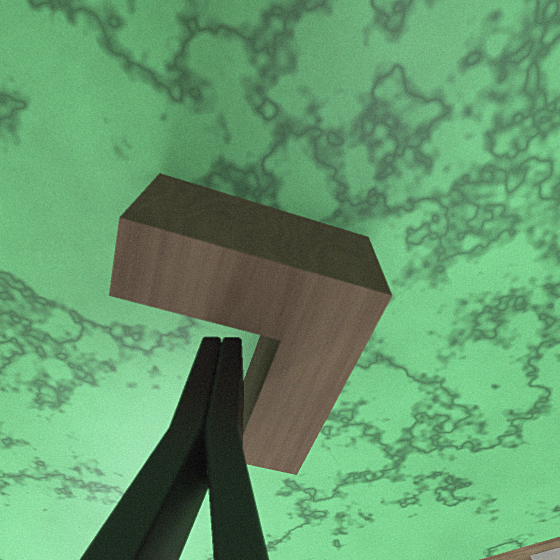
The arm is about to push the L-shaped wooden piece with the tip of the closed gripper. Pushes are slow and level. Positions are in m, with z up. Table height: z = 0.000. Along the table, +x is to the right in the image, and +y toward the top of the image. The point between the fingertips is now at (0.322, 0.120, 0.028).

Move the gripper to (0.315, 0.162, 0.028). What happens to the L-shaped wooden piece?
It slides, and turns clockwise by about 30° (seen from above).

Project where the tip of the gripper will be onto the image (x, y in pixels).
(182, 231)
